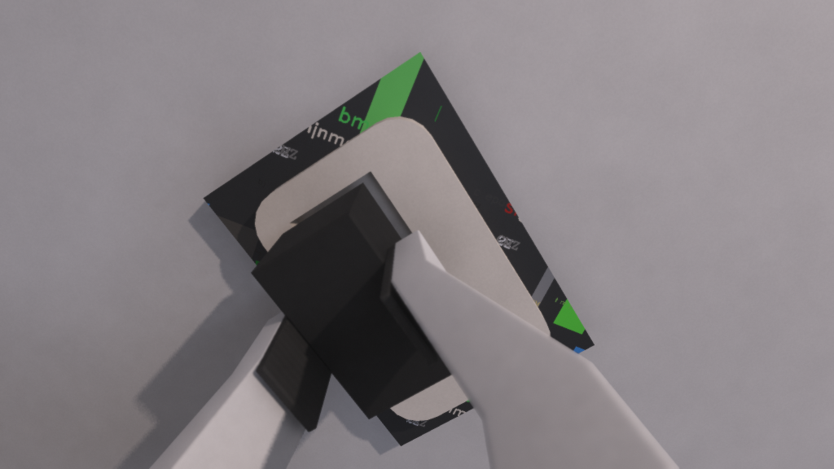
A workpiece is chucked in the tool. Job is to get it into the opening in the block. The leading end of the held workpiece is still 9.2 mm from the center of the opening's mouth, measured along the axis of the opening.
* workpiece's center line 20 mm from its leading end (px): (364, 304)
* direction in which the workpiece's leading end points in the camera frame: [-0.01, -0.31, 0.95]
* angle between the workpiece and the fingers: 0 deg
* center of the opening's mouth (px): (376, 263)
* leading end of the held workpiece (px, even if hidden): (370, 274)
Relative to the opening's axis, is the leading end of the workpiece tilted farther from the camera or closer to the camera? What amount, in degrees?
0 deg
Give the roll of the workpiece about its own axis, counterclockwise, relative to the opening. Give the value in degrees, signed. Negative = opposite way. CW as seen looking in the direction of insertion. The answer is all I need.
0
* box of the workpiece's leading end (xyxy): [286, 185, 450, 353]
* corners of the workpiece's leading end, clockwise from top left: (286, 233), (362, 185), (450, 312), (377, 353)
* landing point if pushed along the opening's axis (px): (373, 262)
